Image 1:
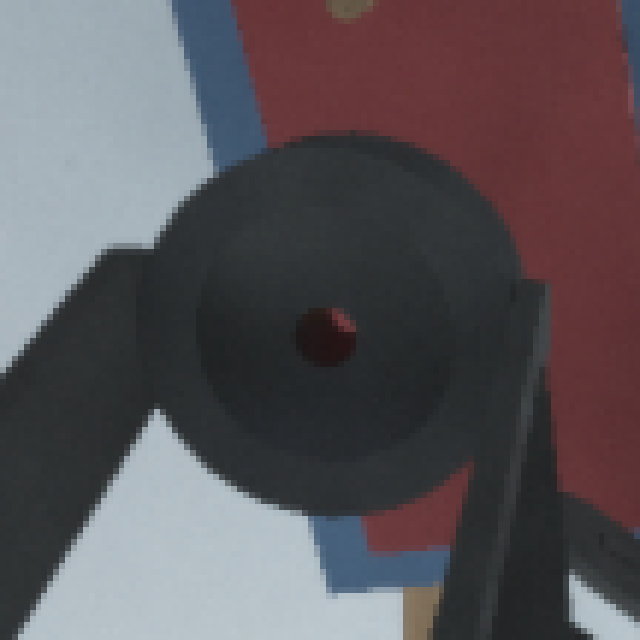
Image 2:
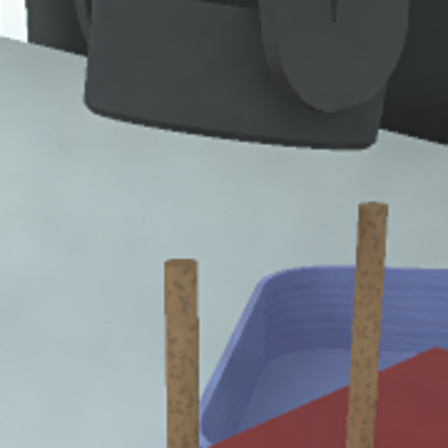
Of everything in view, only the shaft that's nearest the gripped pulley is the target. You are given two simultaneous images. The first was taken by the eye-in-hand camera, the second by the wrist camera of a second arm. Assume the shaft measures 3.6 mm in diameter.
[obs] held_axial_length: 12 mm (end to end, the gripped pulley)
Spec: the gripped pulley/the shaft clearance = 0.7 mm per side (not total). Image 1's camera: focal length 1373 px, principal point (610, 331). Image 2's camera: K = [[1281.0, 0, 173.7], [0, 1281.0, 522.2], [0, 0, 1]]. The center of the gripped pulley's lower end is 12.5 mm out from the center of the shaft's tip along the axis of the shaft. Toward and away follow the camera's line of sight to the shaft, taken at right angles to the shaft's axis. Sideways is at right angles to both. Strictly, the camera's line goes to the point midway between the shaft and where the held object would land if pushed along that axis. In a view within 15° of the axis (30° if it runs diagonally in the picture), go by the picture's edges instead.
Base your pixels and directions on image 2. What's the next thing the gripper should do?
Tilt the gripped pulley's tail end 8° left and 5° toward the camera, pivoting on its leading end. Shift the gripped pulley 5.2 mm left and 8.0 mm toward the camera. Then guide it straight on.
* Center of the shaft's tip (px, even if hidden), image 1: (420, 342)
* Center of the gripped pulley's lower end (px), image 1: (357, 305)
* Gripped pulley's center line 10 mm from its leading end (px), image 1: (330, 332)
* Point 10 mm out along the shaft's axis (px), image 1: (400, 384)
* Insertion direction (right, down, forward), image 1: [0.06, -0.40, 0.92]
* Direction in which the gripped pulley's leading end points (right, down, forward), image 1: [0.04, -0.24, 0.97]
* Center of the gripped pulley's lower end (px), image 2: (229, 127)
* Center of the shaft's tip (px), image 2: (181, 262)
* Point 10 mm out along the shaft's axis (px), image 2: (179, 167)
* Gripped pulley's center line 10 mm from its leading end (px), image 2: (242, 28)
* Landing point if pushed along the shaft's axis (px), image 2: (228, 243)
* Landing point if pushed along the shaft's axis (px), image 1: (386, 257)
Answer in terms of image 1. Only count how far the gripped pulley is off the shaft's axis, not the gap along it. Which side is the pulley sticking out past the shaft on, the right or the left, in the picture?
left
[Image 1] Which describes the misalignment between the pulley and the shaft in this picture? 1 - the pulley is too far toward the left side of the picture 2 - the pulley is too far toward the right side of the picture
1
